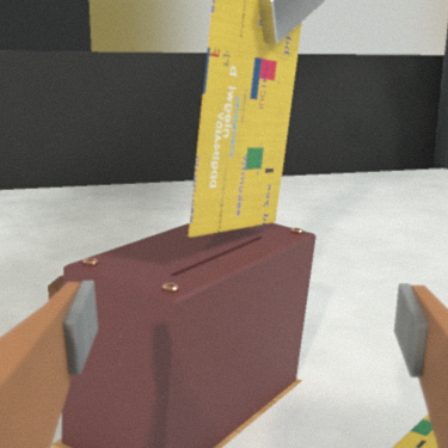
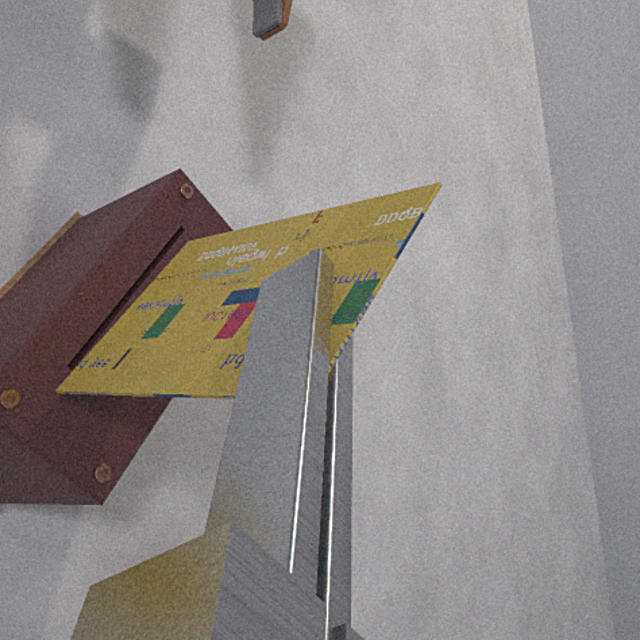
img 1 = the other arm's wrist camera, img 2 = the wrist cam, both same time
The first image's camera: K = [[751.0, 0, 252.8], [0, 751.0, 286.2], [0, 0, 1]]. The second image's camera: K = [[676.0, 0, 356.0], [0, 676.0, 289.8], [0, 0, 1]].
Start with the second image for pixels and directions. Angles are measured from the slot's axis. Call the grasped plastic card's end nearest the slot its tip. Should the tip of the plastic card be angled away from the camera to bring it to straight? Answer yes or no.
no
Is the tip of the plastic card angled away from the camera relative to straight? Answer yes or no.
yes
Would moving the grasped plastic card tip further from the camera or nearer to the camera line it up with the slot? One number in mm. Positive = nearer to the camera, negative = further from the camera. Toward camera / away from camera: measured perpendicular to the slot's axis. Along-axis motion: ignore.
-7.5
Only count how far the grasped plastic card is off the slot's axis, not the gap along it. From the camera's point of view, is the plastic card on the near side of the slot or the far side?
The near side.
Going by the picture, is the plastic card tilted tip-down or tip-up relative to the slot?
tip-up
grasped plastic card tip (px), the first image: (235, 228)
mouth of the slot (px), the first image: (220, 254)
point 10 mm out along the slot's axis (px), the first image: (223, 225)
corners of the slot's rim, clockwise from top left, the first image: (170, 274), (258, 236), (263, 237), (175, 276)
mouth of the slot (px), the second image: (131, 291)
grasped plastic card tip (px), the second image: (128, 310)
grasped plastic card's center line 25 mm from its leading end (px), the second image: (183, 303)
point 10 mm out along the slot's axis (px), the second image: (153, 284)
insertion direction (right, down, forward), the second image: [-0.76, 0.19, 0.62]
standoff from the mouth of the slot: 6.8 mm
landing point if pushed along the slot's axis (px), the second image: (114, 315)
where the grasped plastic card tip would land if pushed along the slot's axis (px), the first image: (233, 248)
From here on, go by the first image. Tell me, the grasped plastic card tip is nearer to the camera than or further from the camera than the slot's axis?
further
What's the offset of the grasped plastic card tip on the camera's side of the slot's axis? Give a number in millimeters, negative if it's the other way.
-7.7
